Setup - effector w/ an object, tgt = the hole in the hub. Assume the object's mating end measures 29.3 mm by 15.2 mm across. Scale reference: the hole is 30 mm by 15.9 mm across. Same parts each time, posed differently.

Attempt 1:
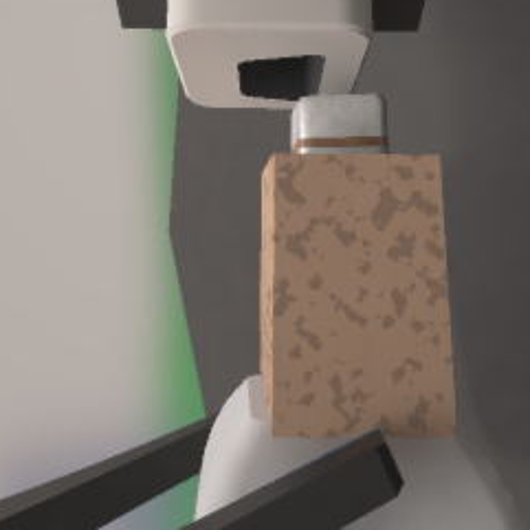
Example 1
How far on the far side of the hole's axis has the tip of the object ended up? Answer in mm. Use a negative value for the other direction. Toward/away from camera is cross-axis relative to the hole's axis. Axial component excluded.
1.0
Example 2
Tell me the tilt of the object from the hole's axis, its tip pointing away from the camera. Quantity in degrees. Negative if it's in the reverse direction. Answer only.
-7.2
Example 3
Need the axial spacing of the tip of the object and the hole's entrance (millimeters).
4.8

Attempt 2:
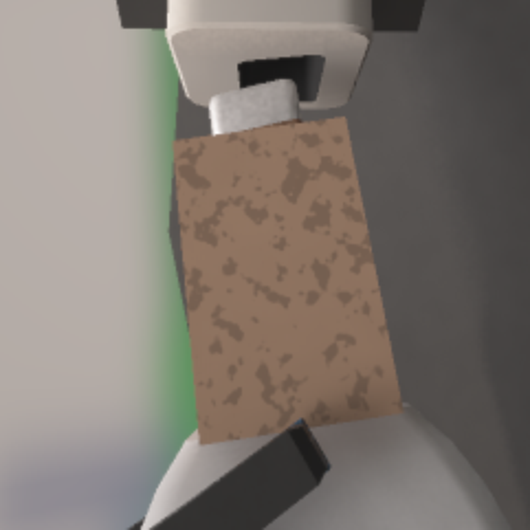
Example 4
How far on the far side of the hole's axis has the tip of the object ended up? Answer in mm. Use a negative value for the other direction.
-4.2
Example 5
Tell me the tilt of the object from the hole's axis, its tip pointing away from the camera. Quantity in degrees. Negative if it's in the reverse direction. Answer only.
2.1
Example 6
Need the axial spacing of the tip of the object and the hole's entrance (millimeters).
6.9

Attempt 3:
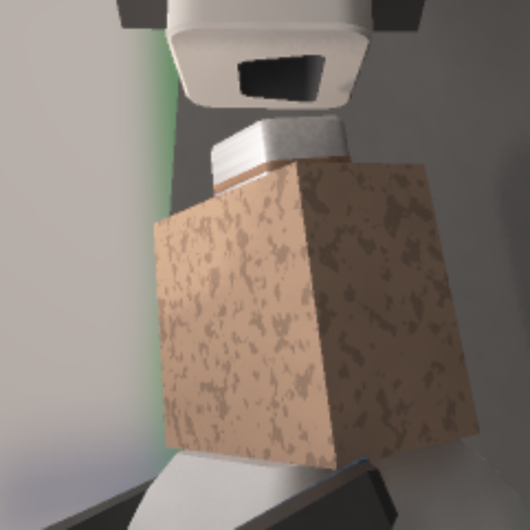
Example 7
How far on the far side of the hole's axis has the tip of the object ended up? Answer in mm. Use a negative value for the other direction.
0.0
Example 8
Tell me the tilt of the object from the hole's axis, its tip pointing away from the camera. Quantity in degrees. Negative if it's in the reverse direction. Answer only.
0.2
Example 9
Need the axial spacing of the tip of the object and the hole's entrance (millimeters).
10.9

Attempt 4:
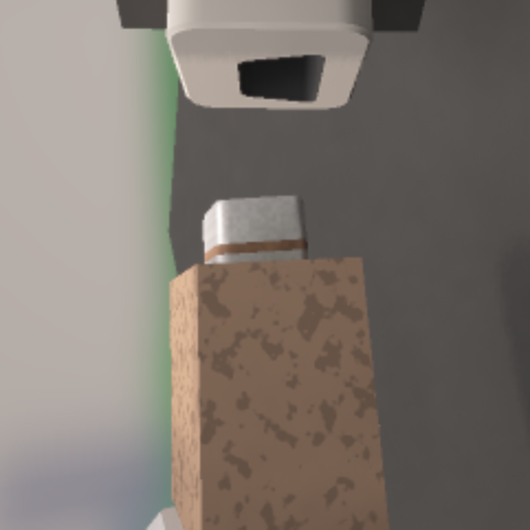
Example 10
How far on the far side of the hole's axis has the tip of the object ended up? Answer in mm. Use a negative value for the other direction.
6.6
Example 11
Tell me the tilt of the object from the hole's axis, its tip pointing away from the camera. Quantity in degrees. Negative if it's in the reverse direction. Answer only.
-1.0
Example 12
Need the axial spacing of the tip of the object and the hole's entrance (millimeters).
23.2

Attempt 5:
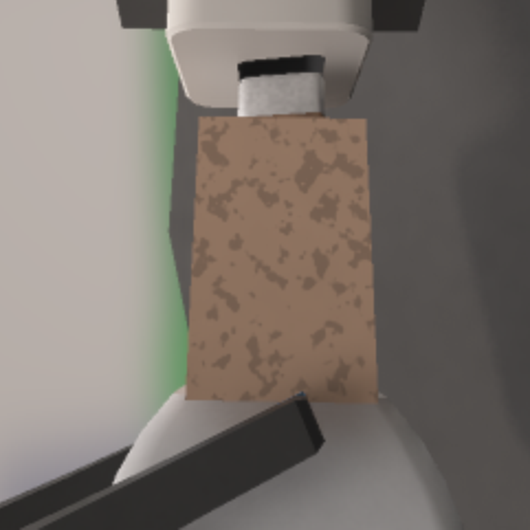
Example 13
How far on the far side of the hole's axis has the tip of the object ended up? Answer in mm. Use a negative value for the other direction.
0.0
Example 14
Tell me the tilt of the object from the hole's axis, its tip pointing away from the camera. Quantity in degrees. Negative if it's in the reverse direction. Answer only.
0.0
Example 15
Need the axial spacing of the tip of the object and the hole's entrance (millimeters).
2.9

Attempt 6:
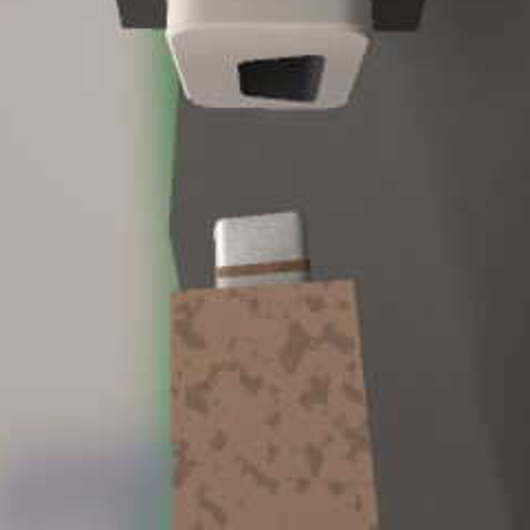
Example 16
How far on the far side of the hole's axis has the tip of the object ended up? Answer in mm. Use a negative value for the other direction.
-0.8
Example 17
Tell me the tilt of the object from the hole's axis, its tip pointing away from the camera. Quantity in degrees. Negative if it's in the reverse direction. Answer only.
0.2
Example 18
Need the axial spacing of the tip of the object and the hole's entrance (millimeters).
27.3

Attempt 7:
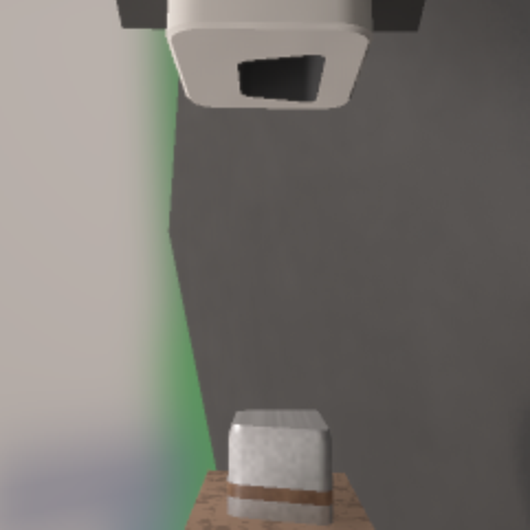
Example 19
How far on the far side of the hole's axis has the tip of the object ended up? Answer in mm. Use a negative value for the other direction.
0.1
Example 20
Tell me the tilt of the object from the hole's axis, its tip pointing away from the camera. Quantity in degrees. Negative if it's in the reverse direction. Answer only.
-0.1
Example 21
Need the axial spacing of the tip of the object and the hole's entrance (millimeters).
57.5

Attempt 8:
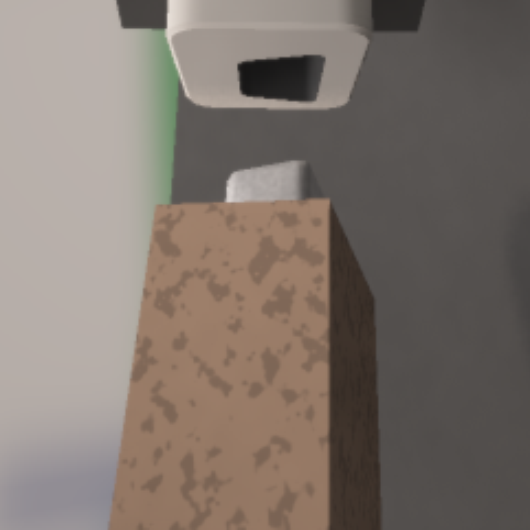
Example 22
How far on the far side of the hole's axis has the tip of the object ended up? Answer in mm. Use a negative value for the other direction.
-2.7
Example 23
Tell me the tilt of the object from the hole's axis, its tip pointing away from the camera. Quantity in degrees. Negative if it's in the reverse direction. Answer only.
12.2
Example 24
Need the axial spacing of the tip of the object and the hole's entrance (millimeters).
22.1
